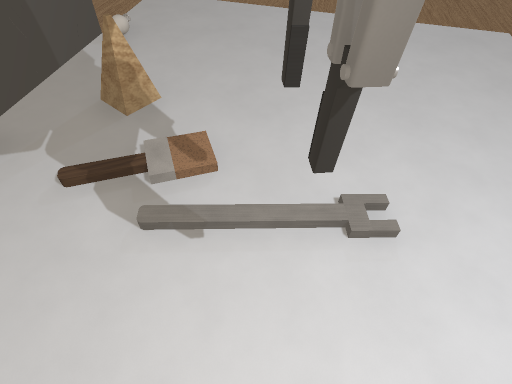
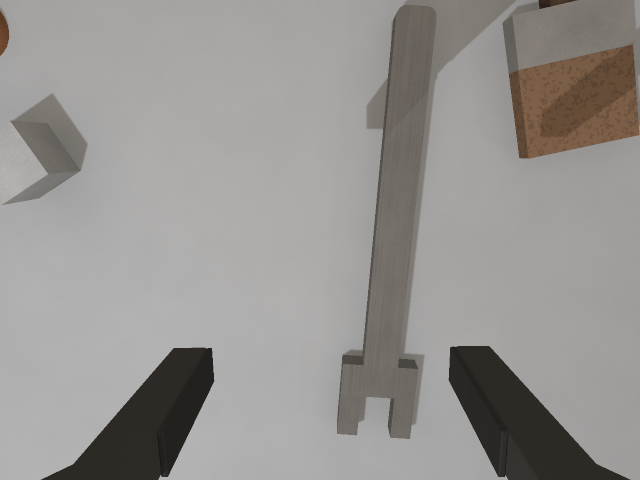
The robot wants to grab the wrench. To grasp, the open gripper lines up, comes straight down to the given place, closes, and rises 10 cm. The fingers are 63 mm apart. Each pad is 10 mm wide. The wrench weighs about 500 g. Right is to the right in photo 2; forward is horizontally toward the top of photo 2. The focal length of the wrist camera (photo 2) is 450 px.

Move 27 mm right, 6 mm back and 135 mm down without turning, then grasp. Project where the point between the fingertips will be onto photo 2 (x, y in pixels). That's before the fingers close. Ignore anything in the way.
(377, 260)

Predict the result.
It's held firmly, and lifts cleanly.
